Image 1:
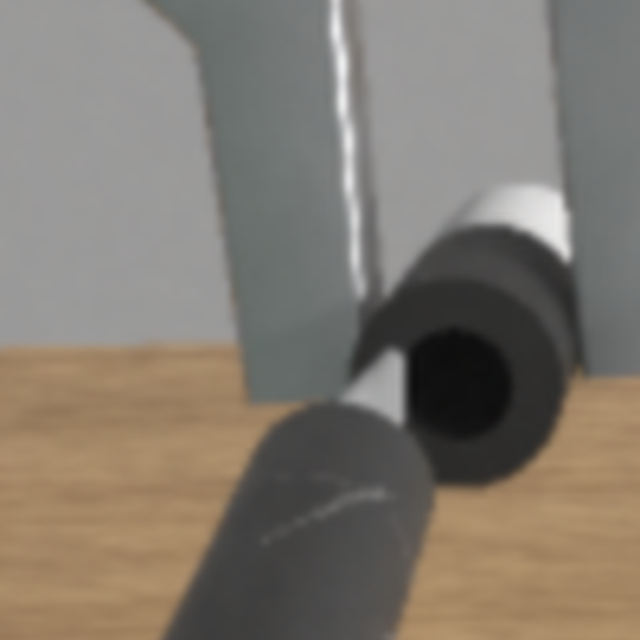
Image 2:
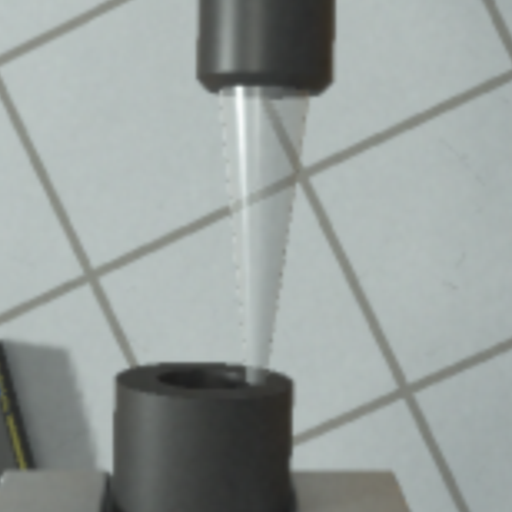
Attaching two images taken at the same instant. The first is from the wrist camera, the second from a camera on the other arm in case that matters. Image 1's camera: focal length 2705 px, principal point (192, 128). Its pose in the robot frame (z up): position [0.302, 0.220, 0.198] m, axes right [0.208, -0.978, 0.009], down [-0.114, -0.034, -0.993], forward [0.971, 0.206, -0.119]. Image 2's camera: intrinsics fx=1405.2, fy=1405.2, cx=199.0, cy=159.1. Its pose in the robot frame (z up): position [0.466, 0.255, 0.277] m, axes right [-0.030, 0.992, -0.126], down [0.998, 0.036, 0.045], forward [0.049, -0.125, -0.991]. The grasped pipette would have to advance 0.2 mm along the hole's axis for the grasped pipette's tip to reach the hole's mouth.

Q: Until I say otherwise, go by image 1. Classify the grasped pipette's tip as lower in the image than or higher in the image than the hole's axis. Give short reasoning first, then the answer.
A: Tip at (391, 360), hole at (455, 384)
Gap along the axis ≈ 0.2 mm
Pushed straight in, it lands at (391, 360)
Its miss has a component of 21.9 px up in the image
Scale that way ≈ 13.77 px/mm
Offset = 21.9 / 13.77 = 1.6 mm
Answer: Higher

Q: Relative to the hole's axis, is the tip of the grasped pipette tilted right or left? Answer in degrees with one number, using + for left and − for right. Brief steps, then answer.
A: Tip at (391, 360)
30 mm back along its center line: (330, 516)
If it were straight, that would be at (323, 457)
The difference has a component of 6.4 px right
At about 16.29 px/mm, that's 6.4 / 16.29 = 0.4 mm
Its tail end leans asin(0.4 / 30) = 1° that way, so its tip points left
Answer: 1

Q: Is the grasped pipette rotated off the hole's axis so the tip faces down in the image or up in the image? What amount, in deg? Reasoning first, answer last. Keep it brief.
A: Tip at (391, 360)
30 mm back along its center line: (330, 516)
If it were straight, that would be at (323, 457)
The difference has a component of 58.6 px down in the image
At about 16.09 px/mm, that's 58.6 / 16.09 = 3.6 mm
Its tail end leans asin(3.6 / 30) = 7° that way, so its tip points up in the image
Answer: Up, 7°
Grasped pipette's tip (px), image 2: (256, 383)
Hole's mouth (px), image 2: (204, 379)
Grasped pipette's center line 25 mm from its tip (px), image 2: (264, 91)
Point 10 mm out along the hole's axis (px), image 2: (208, 264)
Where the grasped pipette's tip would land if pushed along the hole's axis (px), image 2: (256, 386)

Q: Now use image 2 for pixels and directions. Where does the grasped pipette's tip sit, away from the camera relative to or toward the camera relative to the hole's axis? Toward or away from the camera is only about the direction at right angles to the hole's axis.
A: Toward

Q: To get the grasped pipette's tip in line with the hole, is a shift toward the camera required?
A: No

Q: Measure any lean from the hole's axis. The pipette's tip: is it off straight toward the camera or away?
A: Toward, by 7°.

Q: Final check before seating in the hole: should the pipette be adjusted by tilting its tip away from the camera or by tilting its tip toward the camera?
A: It should be adjusted by tilting its tip 7° away from the camera.
